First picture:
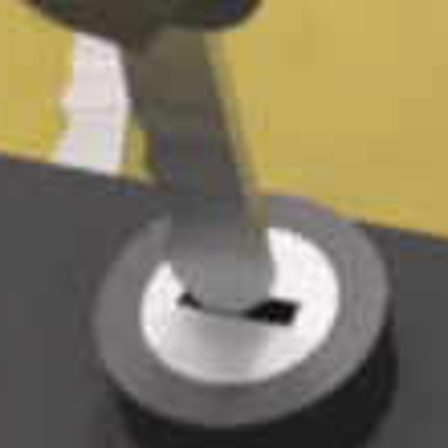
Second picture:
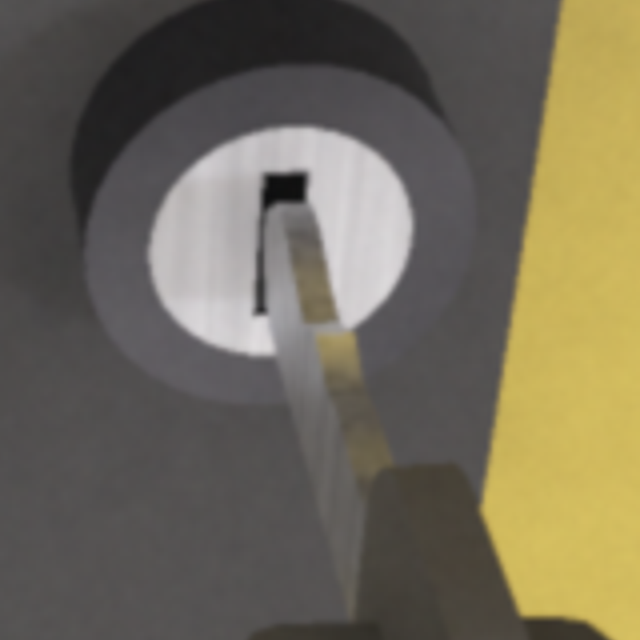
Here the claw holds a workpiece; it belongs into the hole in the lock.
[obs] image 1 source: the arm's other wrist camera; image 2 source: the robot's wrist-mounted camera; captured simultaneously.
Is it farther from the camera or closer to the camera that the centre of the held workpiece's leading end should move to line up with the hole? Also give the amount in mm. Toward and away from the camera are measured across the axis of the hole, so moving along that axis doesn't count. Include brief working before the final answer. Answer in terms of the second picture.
The second picture: leading end at (281, 231), hole at (280, 245)
The first picture: leading end at (226, 300), hole at (239, 303)
Let g be the gap along the axis, d the offset away from the second picture's camera, and s the offset to the right in the second picture
s ≈ 0.3 mm
In the second picture it looks -0.7 mm out along the axis: 0.55 g + 0.83 d = -0.7
In the first picture it looks 0.5 mm out along the axis: 0.64 g - 0.2 d + 0.75 s = 0.5
Solving: g = 0.1 mm, d = -0.9 mm
Answer: farther, 0.9 mm

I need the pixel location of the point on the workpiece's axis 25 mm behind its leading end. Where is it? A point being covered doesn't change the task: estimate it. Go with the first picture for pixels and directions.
(162, 62)

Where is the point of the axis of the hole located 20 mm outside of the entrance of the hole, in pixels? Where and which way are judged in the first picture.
(191, 119)

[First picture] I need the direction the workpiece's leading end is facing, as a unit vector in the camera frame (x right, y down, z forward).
[0.18, 0.56, 0.81]

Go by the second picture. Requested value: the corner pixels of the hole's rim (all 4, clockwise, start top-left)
(261, 171), (310, 169), (298, 314), (252, 316)

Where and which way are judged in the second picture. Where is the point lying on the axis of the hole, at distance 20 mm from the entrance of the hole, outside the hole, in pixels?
(346, 462)

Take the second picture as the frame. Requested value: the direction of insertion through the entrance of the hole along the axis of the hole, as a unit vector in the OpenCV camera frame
[-0.06, -0.64, 0.76]

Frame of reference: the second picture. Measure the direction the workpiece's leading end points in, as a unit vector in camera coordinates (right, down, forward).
[-0.06, -0.64, 0.77]

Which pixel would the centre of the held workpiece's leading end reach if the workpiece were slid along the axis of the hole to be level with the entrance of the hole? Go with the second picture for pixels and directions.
(280, 230)

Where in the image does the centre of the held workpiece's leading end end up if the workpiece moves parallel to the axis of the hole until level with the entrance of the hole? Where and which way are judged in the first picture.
(227, 301)
